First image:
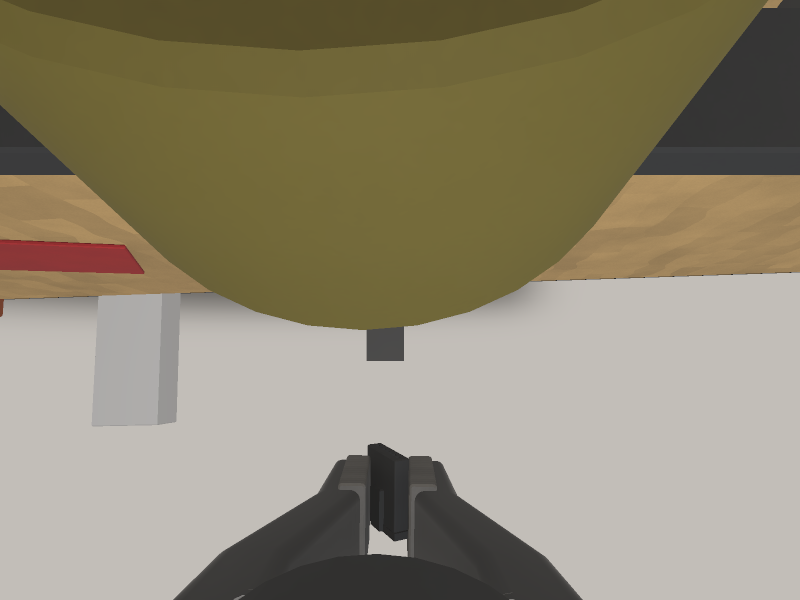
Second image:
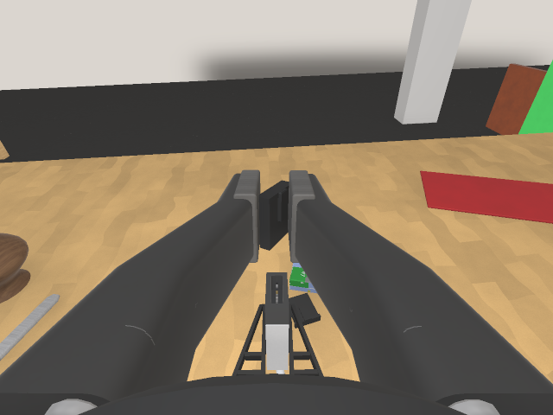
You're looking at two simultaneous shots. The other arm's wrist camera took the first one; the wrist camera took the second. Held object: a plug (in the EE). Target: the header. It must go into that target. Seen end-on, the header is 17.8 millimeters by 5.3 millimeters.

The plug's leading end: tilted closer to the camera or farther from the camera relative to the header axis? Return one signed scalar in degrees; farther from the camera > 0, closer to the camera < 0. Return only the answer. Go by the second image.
0

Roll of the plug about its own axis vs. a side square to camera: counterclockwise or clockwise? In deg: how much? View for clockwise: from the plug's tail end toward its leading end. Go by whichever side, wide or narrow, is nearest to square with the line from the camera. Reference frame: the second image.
clockwise, 29°

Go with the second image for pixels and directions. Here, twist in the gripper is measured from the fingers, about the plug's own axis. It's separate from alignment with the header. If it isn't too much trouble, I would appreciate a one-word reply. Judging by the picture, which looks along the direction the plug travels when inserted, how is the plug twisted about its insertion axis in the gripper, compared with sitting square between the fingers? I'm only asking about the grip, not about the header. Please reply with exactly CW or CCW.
CW

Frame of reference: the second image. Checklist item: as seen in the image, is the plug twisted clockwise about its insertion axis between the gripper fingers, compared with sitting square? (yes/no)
Yes

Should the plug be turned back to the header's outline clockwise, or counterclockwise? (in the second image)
counterclockwise

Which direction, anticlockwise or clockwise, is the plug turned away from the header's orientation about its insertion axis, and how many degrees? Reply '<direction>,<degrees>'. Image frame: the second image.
clockwise,29

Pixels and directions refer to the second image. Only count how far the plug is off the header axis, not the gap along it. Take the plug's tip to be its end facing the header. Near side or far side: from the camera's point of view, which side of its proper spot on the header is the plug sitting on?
Near side

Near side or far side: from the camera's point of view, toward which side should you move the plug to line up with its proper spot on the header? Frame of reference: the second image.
Far side

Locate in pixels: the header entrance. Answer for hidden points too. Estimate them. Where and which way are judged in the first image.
(386, 355)

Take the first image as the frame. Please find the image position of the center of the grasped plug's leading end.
(387, 451)

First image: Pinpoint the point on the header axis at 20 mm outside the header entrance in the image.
(386, 426)

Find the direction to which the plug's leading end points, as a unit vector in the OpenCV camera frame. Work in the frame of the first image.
[0.01, -1.00, -0.03]

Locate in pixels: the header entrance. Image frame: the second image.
(276, 288)

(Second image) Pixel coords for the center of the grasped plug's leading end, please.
(275, 239)

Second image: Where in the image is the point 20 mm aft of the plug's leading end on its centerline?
(275, 192)

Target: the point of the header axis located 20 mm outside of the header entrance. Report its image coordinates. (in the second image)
(276, 250)

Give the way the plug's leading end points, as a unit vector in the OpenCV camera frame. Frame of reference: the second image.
[-0.01, 0.90, 0.43]

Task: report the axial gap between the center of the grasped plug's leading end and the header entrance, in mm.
26.4 mm

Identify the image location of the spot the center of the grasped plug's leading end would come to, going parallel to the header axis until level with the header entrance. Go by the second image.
(275, 291)

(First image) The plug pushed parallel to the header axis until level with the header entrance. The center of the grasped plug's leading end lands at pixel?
(387, 356)
